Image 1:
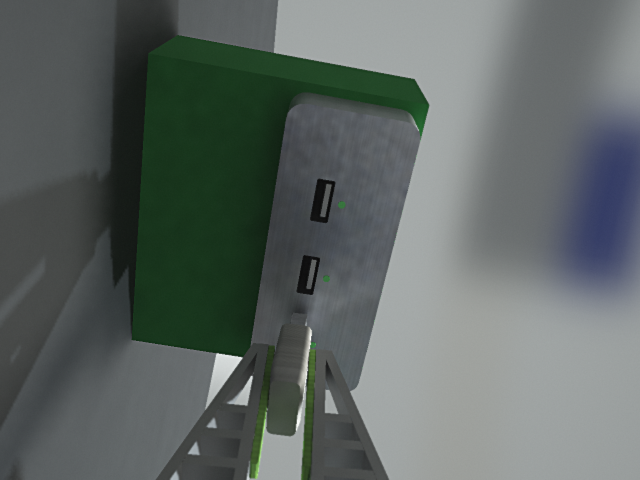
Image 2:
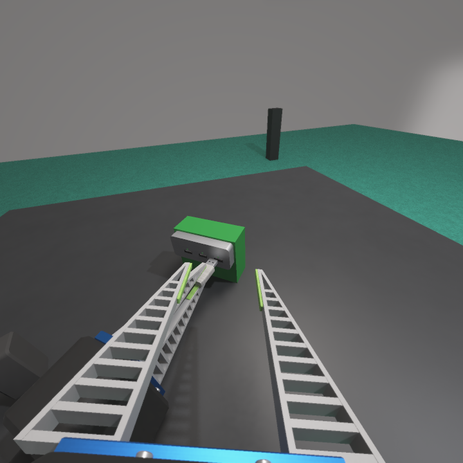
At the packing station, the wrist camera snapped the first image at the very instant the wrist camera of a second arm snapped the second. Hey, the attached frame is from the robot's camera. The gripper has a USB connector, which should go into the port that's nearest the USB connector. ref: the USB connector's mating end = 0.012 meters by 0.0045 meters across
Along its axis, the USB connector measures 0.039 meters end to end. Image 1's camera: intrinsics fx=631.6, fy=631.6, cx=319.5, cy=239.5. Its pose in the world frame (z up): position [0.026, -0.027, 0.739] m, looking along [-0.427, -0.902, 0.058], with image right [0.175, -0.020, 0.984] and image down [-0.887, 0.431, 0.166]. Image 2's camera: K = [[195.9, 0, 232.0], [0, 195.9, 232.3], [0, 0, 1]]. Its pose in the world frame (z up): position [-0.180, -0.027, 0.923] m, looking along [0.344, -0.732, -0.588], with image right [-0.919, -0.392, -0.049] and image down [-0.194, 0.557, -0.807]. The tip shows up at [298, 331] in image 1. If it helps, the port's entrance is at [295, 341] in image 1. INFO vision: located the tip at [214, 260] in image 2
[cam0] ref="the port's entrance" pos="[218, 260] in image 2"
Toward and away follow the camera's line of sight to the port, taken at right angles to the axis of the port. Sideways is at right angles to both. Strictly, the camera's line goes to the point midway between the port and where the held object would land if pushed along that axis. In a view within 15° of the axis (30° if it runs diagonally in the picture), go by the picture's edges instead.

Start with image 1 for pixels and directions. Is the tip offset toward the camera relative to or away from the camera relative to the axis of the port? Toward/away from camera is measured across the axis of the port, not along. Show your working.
Image 1: tip at [298, 331], port at [295, 341]
Image 2: tip at [214, 260], port at [218, 260]
Let g be the gap along the axis, d the offset away from image 1's camera, and s the offset to the right in image 1
s ≈ 0.5 mm
In image 1 it looks -3.1 mm out along the axis: 0.57 g + 0.82 d = -3.1
In image 2 it looks 3.3 mm out along the axis: 0.79 g - 0.34 d - 0.52 s = 3.3
Solving: g = 2.2 mm, d = -5.3 mm
=> Toward
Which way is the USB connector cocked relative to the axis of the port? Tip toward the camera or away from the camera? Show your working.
If it were straight, the USB connector would be seen about 34° from end-on
It's seen about 29° from end-on
Its back end leans 34 - 29 = 5° toward the camera, so its tip points away from the camera
=> Away
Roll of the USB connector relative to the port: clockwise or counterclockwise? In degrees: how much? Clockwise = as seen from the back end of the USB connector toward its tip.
4° counterclockwise
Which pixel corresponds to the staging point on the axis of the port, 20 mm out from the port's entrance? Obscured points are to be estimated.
[291, 384]
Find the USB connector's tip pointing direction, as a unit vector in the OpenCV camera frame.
[0.06, -0.34, 0.94]
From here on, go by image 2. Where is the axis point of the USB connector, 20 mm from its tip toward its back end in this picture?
[205, 271]
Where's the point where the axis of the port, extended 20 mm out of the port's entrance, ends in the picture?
[211, 271]
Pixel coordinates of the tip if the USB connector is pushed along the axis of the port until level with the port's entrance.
[214, 259]
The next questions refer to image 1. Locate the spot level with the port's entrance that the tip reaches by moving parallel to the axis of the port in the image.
[298, 327]
